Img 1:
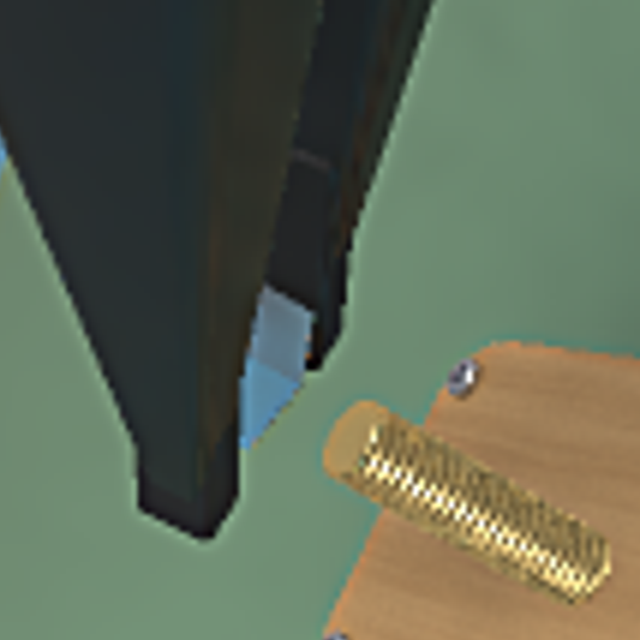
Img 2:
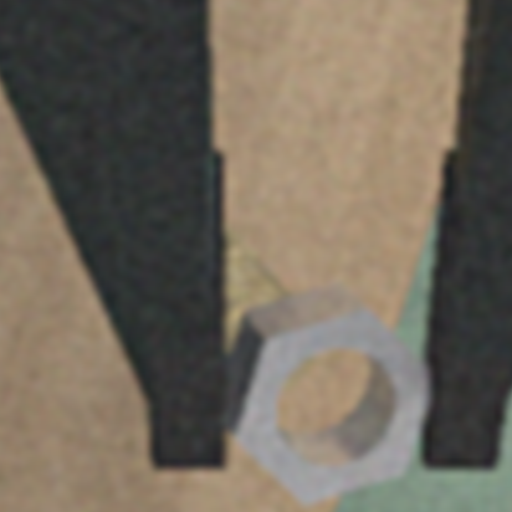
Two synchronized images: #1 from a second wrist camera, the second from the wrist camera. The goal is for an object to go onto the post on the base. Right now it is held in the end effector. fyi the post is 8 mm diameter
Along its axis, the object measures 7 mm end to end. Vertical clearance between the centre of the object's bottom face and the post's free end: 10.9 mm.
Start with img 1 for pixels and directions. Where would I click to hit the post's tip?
(349,437)

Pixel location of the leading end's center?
(263,379)

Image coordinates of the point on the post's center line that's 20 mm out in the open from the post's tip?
(167,334)

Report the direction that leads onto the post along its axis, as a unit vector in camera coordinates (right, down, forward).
[0.80, 0.43, 0.41]

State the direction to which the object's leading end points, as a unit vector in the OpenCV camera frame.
[0.80, 0.43, 0.42]

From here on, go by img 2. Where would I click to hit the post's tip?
(269,348)

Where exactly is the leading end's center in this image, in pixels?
(309,375)

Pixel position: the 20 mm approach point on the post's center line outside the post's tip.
(344,444)

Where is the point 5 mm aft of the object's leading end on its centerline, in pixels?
(329,399)

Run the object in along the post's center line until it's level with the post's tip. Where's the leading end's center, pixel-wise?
(270,326)

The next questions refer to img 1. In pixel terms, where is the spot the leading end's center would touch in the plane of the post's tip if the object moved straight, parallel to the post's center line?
(360,435)

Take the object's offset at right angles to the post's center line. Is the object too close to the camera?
Yes.

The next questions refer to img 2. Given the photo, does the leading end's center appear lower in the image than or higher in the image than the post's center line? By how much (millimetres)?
2 mm higher

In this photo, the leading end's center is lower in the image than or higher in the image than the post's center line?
higher
